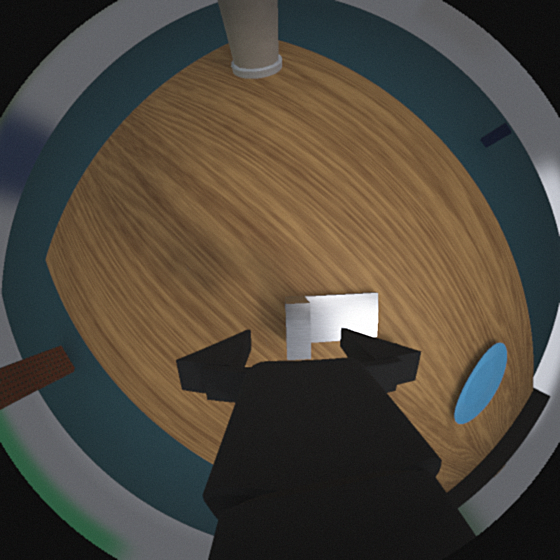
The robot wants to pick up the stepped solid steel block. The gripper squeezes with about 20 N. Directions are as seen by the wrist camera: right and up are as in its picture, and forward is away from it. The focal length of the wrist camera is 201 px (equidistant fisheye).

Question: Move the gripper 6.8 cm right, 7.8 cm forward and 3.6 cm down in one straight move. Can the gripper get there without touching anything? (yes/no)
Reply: no

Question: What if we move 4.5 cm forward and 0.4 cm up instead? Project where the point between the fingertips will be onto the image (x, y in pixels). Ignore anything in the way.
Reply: (292, 321)

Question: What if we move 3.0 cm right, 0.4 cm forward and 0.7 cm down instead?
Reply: (332, 343)
